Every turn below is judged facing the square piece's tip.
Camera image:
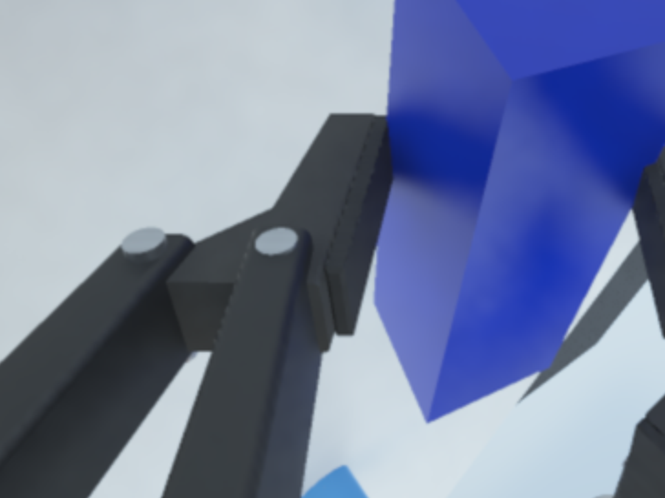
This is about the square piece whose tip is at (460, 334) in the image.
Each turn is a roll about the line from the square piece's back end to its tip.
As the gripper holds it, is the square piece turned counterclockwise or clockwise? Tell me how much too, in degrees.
29° clockwise

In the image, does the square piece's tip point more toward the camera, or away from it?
Away
